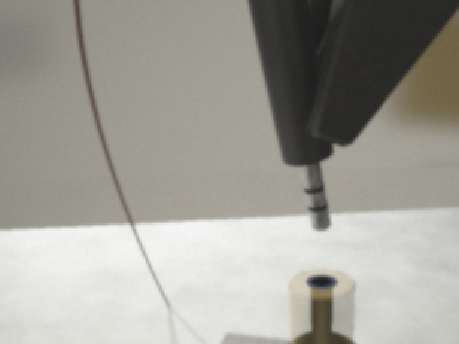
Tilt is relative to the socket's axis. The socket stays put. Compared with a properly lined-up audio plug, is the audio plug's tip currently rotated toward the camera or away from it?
The tip is rotated 12.5° away from the camera.
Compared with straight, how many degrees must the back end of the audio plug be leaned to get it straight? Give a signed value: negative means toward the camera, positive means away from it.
+12.5°
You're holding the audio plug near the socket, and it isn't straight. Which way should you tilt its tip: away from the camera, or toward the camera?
toward
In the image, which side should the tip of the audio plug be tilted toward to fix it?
Left
